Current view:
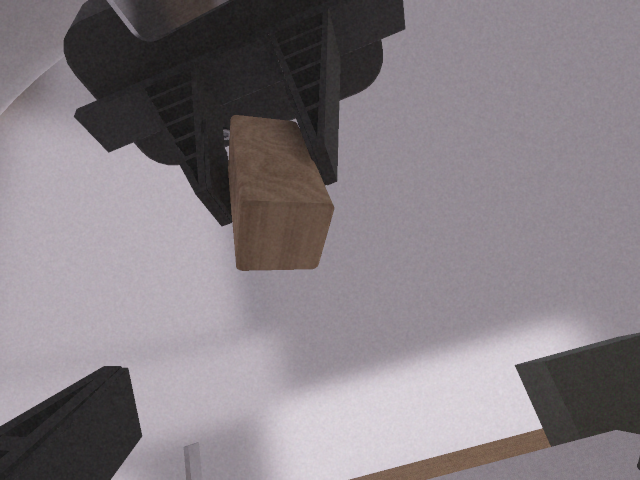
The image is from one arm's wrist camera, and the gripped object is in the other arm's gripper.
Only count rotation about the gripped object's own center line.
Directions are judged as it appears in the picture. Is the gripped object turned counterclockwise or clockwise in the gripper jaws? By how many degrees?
30° clockwise

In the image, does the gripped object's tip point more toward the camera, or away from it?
toward

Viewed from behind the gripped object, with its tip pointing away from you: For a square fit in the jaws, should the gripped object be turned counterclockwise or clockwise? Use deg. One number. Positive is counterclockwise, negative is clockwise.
-30
